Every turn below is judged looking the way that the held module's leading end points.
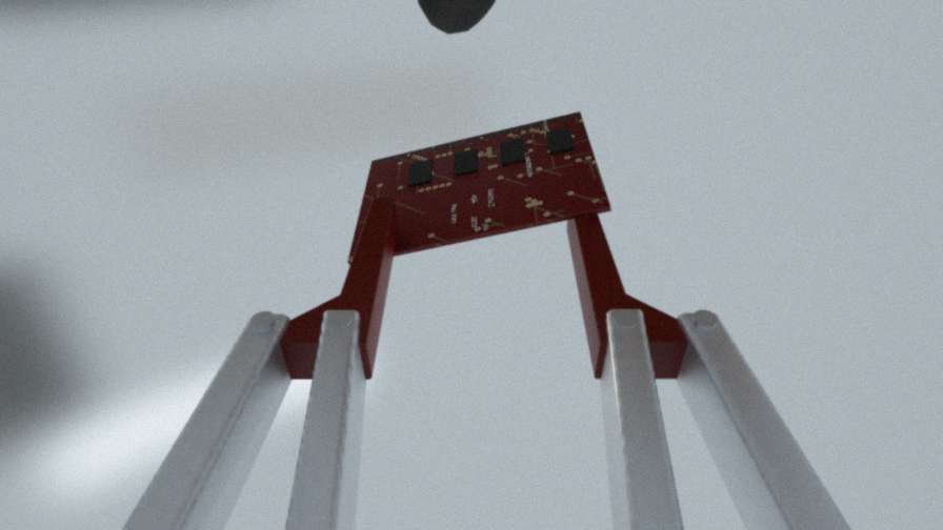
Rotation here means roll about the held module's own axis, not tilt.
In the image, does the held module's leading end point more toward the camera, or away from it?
Away
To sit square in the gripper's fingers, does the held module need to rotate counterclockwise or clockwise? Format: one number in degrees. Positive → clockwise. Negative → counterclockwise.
14
